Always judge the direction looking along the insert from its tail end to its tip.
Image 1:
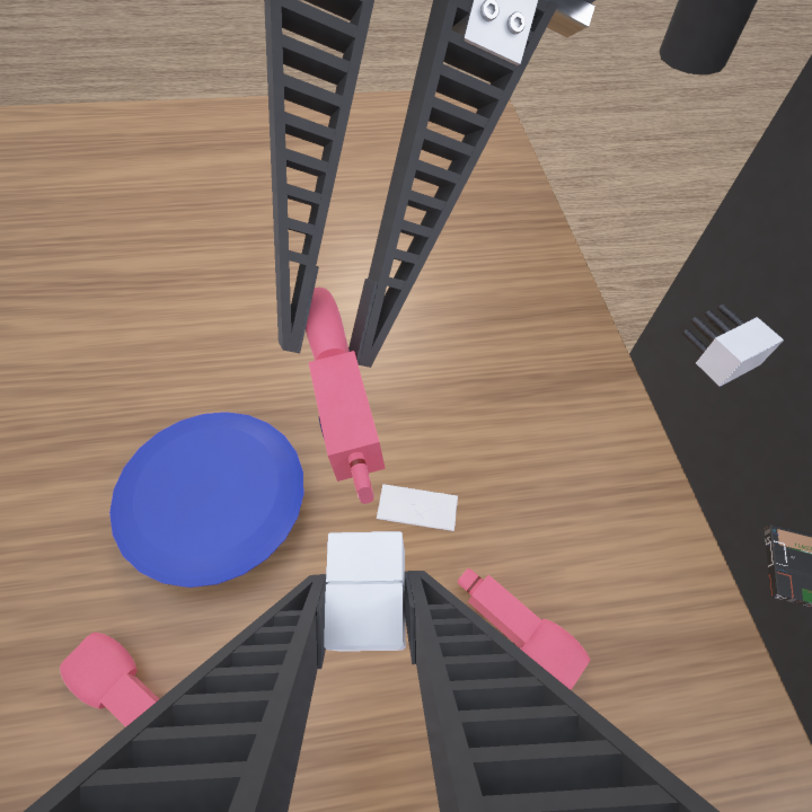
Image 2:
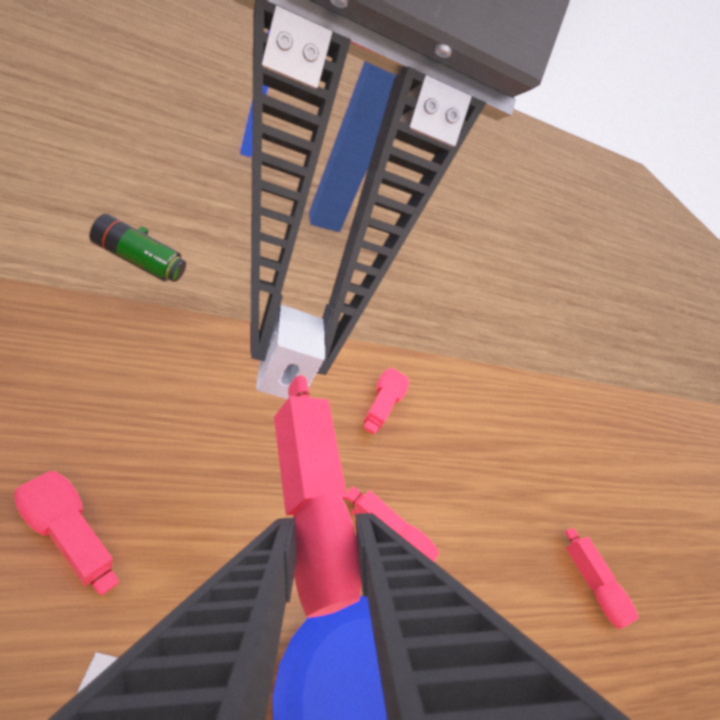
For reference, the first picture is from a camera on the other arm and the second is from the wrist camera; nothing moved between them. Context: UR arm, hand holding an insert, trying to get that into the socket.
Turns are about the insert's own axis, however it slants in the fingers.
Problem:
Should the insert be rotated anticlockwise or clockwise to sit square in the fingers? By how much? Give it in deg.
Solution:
anticlockwise, 28.1 degrees
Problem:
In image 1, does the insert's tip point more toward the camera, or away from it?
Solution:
toward
